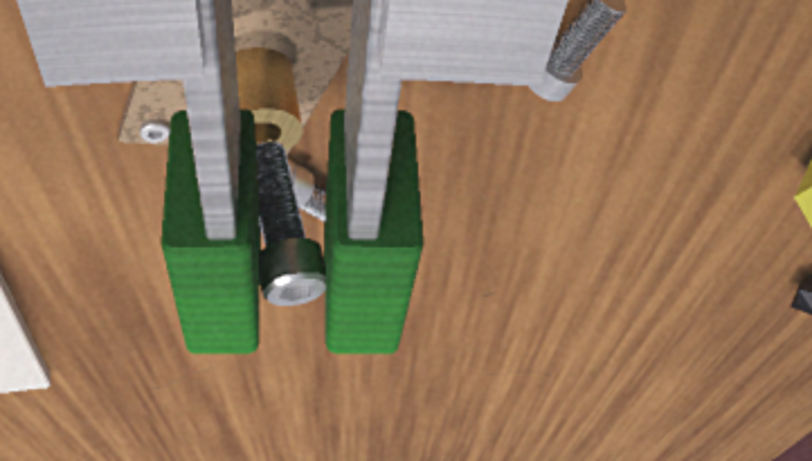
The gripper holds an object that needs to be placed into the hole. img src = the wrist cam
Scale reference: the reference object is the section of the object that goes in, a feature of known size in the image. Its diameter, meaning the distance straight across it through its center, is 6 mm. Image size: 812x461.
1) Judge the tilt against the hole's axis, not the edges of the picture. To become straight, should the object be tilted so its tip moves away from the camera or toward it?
It should be tilted so its tip moves away from the camera.

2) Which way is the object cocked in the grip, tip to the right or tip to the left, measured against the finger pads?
Left

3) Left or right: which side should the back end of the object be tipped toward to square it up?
Left

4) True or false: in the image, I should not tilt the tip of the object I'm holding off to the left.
True

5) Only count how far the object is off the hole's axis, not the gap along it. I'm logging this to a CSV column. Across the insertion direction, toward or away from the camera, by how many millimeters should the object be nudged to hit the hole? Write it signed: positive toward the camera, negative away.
-10.3

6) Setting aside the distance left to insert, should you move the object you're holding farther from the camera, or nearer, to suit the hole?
Farther

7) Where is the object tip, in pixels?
(264, 151)

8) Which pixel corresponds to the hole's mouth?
(261, 134)

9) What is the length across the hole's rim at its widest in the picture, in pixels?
40

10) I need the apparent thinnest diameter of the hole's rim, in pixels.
23

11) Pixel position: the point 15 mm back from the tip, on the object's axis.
(284, 239)

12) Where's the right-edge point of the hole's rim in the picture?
(281, 131)

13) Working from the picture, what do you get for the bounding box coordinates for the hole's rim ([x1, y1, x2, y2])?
[241, 122, 281, 145]

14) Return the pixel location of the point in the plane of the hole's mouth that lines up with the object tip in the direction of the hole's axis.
(257, 94)

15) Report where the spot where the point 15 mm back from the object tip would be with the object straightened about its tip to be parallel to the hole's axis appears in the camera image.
(276, 238)
